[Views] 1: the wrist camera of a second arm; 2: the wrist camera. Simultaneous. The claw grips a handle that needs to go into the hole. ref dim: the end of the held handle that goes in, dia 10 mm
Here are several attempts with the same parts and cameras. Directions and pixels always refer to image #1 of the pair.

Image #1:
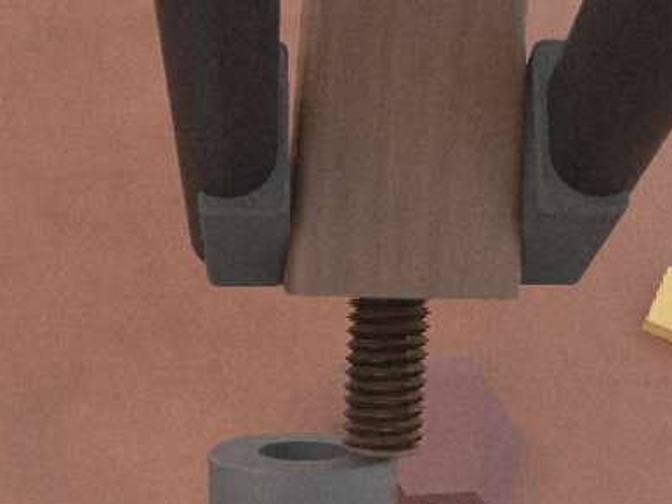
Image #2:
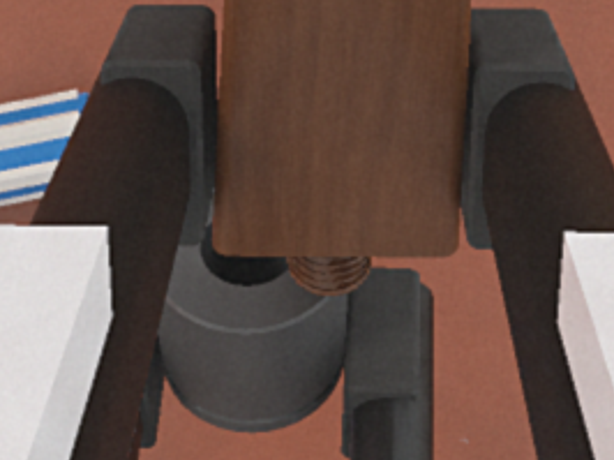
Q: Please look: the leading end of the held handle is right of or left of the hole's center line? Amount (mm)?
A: Right, 9.6 mm

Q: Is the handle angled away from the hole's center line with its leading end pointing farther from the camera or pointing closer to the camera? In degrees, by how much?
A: 0 degrees

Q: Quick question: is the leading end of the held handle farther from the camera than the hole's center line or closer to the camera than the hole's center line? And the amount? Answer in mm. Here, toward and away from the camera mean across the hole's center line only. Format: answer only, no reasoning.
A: Closer, 2.0 mm
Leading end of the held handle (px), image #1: [381, 449]
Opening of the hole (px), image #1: [302, 450]

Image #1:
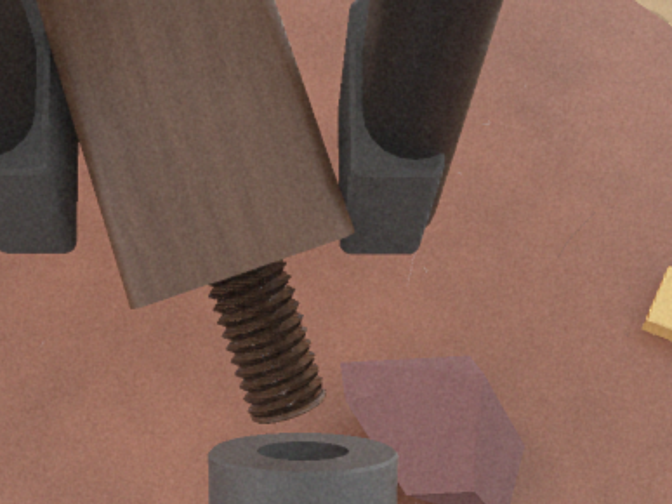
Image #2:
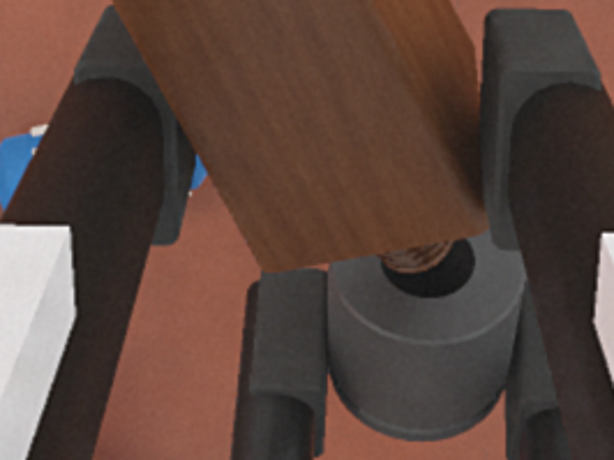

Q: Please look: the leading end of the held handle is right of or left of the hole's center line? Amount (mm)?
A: Left, 1.8 mm

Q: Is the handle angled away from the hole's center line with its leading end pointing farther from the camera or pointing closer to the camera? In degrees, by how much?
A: Farther, 7 degrees

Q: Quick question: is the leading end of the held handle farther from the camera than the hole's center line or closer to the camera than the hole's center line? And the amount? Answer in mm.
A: Closer, 0.8 mm
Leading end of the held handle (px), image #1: [289, 408]
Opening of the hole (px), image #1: [302, 450]

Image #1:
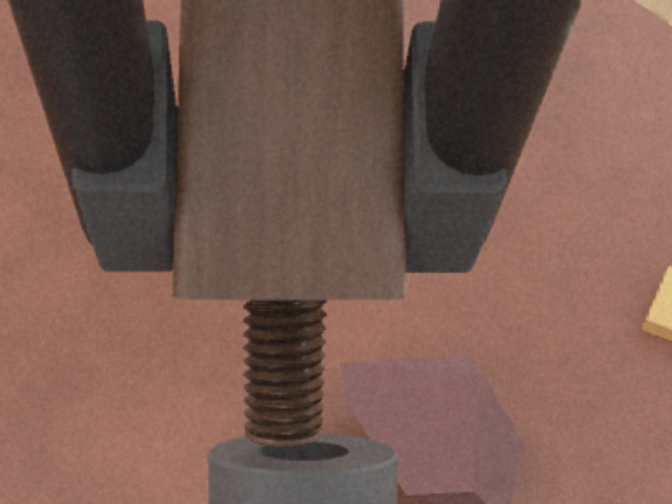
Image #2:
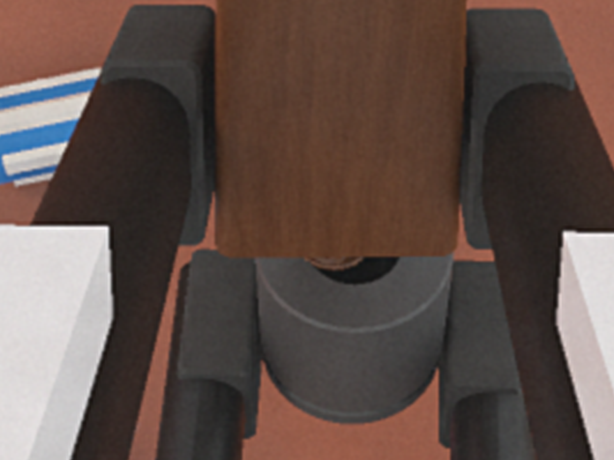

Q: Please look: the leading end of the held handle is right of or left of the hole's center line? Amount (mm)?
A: Left, 2.4 mm

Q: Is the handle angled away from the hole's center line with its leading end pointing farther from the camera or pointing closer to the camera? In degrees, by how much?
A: Farther, 6 degrees

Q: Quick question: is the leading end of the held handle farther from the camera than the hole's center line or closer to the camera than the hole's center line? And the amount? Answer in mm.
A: 0.0 mm
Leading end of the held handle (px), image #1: [283, 435]
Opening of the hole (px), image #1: [302, 450]
